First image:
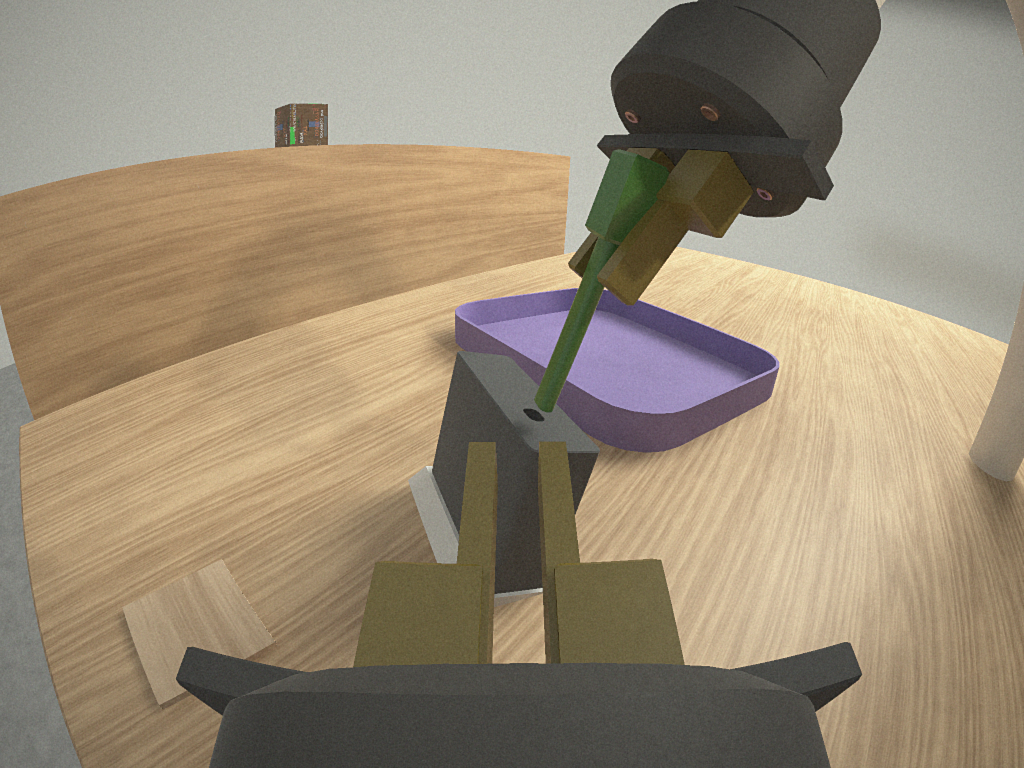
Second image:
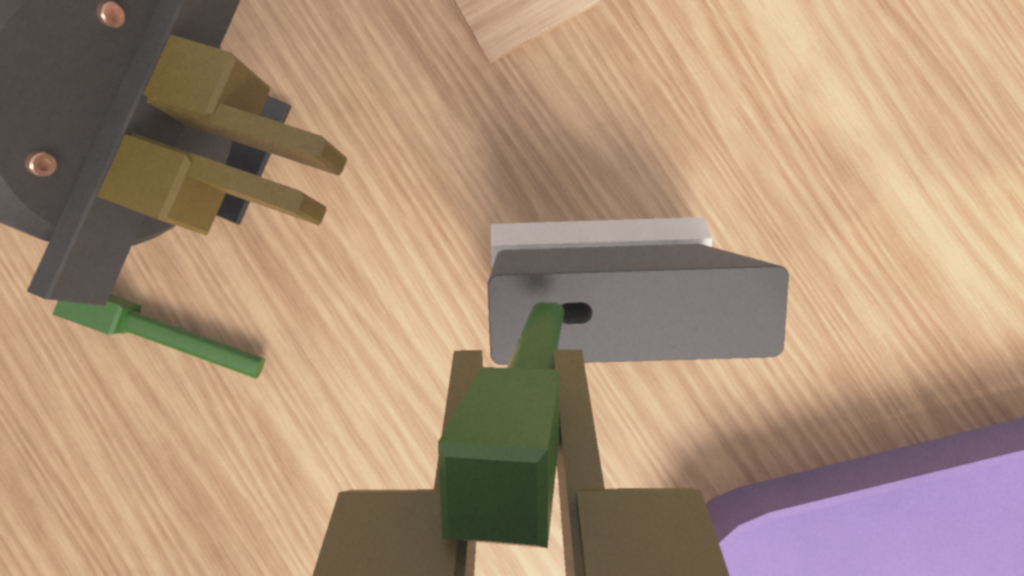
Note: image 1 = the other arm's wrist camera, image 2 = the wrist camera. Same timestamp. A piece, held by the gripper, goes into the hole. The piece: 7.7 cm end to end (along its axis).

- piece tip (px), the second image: (547, 311)
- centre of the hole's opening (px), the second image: (574, 313)
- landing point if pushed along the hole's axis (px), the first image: (536, 425)
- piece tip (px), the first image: (543, 404)
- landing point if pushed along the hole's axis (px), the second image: (546, 305)
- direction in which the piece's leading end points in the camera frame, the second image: [0.14, -0.21, 0.97]
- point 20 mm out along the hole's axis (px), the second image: (585, 333)
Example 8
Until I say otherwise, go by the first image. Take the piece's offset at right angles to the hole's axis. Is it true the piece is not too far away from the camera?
Yes
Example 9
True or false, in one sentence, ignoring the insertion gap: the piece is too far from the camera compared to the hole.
False, it is not too far from the camera.
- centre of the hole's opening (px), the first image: (533, 414)
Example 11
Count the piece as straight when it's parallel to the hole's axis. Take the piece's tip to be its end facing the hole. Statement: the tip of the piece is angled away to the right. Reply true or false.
false
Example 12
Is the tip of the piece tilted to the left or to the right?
The tip is tilted to the left.
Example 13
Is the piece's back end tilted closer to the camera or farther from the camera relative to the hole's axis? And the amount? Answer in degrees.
closer, 6 degrees
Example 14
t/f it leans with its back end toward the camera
true
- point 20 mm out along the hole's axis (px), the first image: (550, 357)
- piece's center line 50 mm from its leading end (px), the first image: (606, 250)
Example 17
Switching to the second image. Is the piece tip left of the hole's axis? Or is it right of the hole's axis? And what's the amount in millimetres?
left, 7.6 mm
